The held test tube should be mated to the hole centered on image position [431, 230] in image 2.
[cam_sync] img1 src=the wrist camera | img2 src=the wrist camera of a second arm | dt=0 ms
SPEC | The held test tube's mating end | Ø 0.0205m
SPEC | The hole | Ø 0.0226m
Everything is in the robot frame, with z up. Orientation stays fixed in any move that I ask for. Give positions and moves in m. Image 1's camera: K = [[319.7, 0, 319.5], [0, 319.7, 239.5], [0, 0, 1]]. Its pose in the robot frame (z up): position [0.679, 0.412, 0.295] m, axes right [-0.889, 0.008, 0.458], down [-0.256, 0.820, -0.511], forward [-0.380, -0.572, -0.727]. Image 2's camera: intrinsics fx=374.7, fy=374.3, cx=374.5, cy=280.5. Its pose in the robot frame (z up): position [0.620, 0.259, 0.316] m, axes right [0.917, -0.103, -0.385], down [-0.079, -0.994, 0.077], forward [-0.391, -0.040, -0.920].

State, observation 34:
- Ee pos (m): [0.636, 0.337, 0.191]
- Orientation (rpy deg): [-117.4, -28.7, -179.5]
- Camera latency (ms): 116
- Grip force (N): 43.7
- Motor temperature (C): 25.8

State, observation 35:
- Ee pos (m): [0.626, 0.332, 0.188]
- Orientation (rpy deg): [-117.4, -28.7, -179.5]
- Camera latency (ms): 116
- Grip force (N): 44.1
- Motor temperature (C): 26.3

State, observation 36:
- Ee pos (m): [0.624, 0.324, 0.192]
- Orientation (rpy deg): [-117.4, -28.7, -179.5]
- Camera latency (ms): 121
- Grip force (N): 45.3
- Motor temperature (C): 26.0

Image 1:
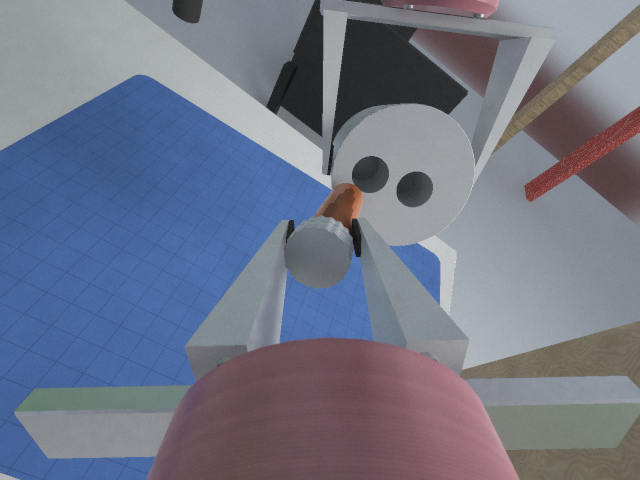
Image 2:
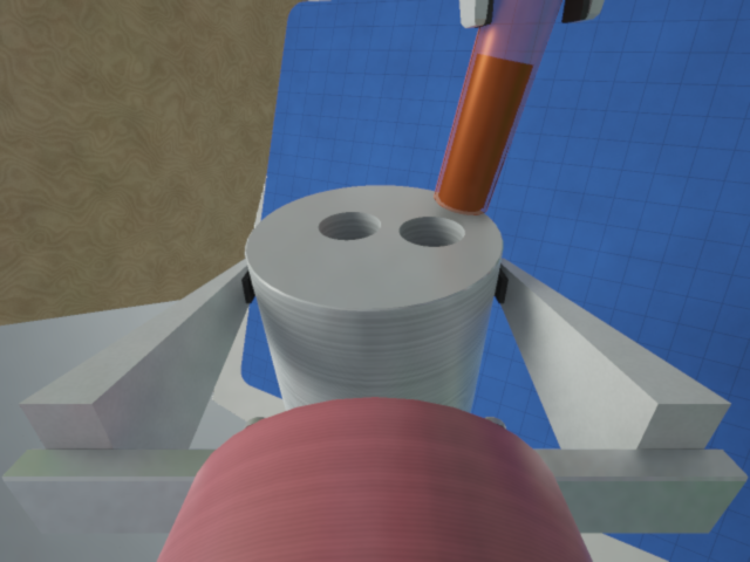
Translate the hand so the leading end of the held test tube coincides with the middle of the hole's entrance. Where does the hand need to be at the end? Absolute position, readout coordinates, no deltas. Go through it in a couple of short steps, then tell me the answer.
Now at [0.624, 0.324, 0.192]
Move by [-0.008, -0.009, 0.016]
x: 0.624 - 0.008 = 0.616
y: 0.324 - 0.009 = 0.315
z: 0.192 + 0.016 = 0.208
Answer: [0.616, 0.315, 0.208]
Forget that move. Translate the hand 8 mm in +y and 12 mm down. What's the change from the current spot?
[0.000, 0.008, -0.012]
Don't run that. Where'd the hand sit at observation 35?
[0.626, 0.332, 0.188]
